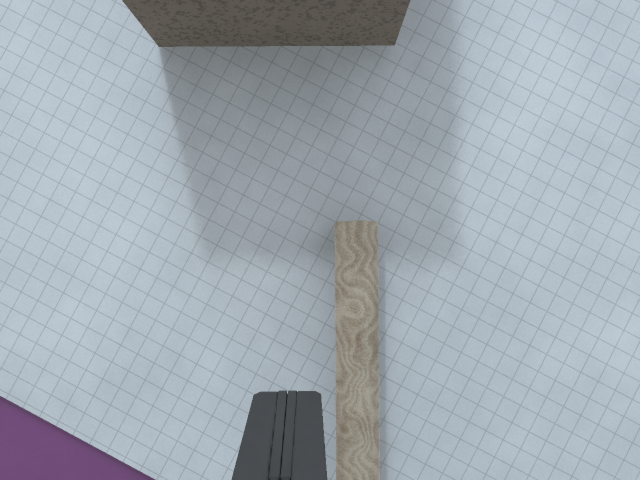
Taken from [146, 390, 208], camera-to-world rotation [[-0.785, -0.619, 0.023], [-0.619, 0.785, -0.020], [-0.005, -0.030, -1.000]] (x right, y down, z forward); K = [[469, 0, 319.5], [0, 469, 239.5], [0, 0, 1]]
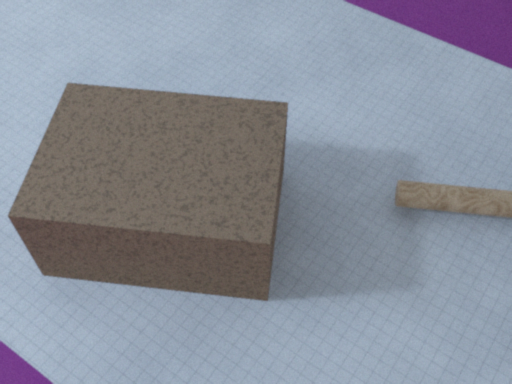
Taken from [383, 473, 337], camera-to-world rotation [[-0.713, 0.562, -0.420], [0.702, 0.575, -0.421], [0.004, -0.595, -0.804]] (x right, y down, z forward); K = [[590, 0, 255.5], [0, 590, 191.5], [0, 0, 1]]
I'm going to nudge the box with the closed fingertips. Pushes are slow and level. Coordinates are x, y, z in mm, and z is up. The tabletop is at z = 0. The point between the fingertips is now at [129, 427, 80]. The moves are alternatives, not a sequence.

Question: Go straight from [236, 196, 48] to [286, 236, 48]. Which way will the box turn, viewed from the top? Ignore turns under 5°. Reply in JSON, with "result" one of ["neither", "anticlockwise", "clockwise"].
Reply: {"result": "anticlockwise"}

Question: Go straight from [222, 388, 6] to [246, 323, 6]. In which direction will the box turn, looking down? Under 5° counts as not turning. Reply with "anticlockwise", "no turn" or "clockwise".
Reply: no turn

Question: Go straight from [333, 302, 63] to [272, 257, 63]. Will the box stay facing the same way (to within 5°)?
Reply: No

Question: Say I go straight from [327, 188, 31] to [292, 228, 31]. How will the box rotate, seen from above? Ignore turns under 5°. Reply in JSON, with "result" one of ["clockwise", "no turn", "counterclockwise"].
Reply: {"result": "no turn"}

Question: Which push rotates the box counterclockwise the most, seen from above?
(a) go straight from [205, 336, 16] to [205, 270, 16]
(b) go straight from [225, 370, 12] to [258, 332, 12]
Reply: (a)
